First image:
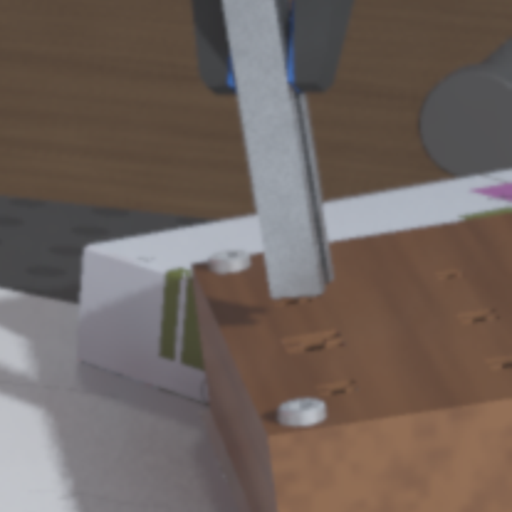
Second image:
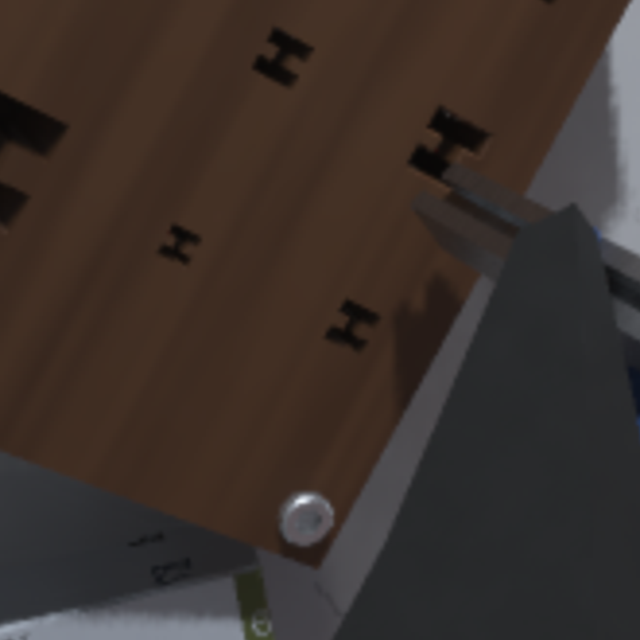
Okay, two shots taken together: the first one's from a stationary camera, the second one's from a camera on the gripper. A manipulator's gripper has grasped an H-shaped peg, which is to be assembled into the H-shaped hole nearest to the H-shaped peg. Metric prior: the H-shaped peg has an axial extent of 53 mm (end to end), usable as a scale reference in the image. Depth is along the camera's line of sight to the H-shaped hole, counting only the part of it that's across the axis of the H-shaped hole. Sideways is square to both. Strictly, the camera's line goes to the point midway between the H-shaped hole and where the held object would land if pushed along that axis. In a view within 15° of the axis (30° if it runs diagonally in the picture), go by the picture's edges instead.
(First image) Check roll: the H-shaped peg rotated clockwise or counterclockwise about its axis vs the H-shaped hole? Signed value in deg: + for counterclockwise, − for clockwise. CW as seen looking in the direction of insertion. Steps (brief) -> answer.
Across its leading end, its midline runs from (278, 291) to (328, 287)
Matched to the H-shaped hole, that would run from (277, 294) to (328, 284)
So it's rolled about 23° clockwise
Answer: -23

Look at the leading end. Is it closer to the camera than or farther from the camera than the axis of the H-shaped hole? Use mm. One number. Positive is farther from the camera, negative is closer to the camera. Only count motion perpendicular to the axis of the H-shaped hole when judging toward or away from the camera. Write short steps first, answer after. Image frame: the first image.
The first image: leading end at (303, 289), H-shaped hole at (313, 342)
The second image: leading end at (448, 205), H-shaped hole at (449, 151)
Let g be the gap along the axis, d the offset away from the first image's camera, and s the offset to the right in the first image
s ≈ -0.5 mm
In the first image it looks 7.9 mm out along the axis: 0.96 g + 0.29 d = 7.9
In the second image it looks 5.6 mm across the axis (down is positive): 0.99 d - 0.11 s = 5.6
Solving: g = 6.5 mm, d = 5.6 mm
Answer: 5.6

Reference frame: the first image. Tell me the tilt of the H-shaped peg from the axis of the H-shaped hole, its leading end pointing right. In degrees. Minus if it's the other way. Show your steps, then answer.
Leading end at (303, 289)
30 mm back along its center line: (271, 95)
If it were straight, that would be at (277, 93)
The difference has a component of 6.3 px left
At about 7.06 px/mm, that's 6.3 / 7.06 = 0.9 mm
Its rear end leans asin(0.9 / 30) = 2° that way, so its leading end points right
Answer: 2
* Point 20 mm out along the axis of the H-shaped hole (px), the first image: (296, 211)
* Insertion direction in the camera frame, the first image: [0.19, 0.94, 0.27]
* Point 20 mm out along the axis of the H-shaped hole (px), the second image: (522, 191)
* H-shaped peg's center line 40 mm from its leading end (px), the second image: (625, 305)
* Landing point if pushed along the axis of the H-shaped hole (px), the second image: (426, 191)
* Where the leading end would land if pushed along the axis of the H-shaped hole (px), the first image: (308, 331)
